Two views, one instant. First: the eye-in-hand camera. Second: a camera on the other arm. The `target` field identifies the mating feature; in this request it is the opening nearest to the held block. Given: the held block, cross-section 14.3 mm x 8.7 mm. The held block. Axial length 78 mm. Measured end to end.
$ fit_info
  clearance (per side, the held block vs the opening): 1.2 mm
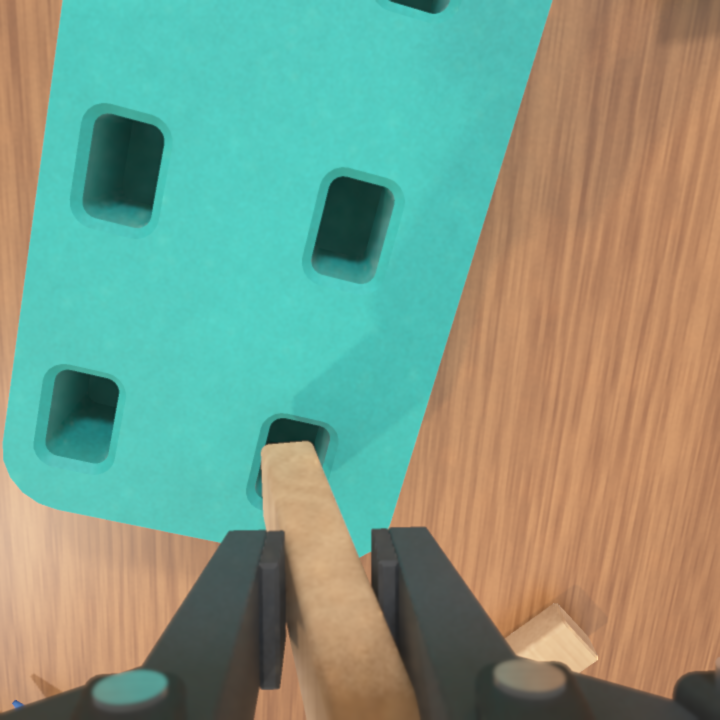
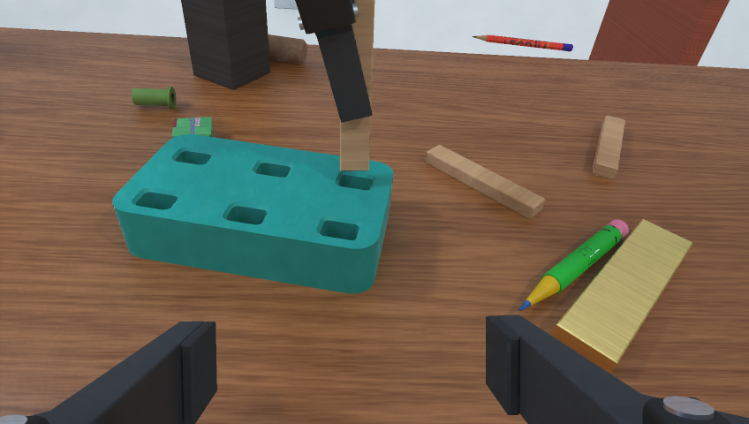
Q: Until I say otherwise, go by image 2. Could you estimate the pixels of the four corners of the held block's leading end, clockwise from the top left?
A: x=340, y=164, x=366, y=164, x=368, y=171, x=341, y=171
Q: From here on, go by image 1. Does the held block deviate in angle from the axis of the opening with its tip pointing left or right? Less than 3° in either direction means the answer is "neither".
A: left
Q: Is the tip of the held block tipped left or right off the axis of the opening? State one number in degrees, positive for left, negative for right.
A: 10
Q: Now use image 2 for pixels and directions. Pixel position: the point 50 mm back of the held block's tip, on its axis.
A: x=355, y=64
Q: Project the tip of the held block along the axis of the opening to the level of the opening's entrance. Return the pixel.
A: x=353, y=180
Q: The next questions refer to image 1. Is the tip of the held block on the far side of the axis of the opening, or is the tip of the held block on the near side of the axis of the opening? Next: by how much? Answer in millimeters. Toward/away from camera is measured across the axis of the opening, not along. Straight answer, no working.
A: near side, 1.2 mm
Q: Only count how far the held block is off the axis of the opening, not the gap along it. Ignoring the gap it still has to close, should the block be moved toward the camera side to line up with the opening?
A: No
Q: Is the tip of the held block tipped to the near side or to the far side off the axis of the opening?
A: far side
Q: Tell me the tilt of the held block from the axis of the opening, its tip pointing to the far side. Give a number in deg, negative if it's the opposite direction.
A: 2
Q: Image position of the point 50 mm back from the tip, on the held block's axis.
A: x=348, y=682
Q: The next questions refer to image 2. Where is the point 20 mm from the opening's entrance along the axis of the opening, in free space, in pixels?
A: x=357, y=146
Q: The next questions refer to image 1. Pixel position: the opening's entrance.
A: x=291, y=466
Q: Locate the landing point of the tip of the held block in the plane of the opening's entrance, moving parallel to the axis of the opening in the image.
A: x=289, y=460
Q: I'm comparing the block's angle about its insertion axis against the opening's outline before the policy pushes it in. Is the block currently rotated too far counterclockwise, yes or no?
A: Yes.
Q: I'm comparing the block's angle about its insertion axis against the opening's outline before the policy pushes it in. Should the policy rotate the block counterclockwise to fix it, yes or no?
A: No.
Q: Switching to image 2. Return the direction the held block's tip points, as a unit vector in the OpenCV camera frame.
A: [-0.04, 0.87, 0.48]
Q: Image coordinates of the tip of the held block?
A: x=354, y=167
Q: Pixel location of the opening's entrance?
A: x=355, y=180
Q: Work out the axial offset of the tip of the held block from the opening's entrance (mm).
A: 7.8 mm
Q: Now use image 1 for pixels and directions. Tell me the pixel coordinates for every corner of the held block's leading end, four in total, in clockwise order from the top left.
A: x=264, y=446, x=309, y=442, x=310, y=513, x=266, y=517
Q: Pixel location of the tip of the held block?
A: x=287, y=480
